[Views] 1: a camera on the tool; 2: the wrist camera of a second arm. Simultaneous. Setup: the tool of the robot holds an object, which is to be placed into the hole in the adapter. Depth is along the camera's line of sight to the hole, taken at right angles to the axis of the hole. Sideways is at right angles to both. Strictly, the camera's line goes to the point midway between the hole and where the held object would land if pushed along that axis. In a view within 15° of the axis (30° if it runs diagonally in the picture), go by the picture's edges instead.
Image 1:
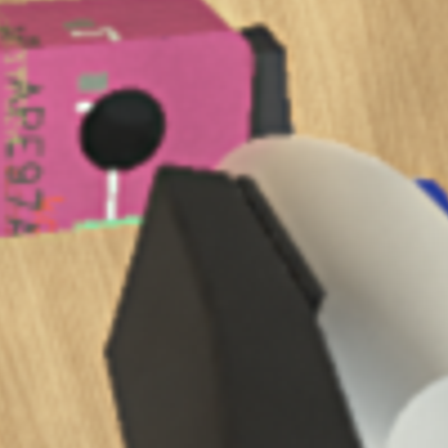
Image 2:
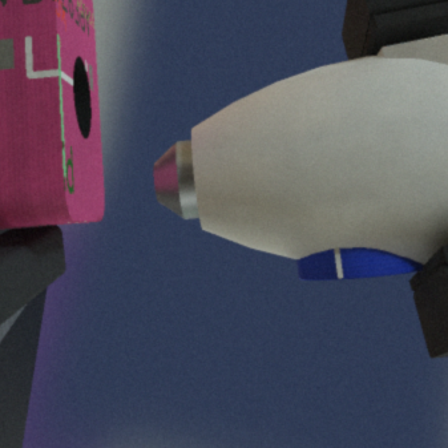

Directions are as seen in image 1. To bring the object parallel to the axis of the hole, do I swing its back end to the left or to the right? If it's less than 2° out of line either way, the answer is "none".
none
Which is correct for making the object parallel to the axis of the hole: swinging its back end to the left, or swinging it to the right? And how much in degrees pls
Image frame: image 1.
right, 0.6°
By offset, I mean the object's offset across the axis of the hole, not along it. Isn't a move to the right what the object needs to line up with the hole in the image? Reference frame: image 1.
No
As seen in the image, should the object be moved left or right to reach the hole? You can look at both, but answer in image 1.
Left
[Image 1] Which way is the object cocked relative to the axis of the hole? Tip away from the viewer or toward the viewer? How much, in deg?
away, 0.7°
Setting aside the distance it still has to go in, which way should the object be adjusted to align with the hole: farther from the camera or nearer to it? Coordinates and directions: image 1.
Nearer
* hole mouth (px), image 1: [122, 130]
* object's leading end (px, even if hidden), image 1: [244, 169]
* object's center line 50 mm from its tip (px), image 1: [427, 402]
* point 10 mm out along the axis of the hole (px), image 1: [148, 166]
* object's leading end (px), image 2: [156, 182]
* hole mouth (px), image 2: [82, 97]
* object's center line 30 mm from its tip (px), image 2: [400, 158]
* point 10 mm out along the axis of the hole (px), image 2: [157, 90]
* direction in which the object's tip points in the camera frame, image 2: [-0.99, 0.11, 0.09]
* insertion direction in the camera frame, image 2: [-0.99, 0.10, 0.10]
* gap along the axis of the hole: 0.93 cm
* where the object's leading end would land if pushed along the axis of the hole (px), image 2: [83, 188]
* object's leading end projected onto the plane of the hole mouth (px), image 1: [217, 137]
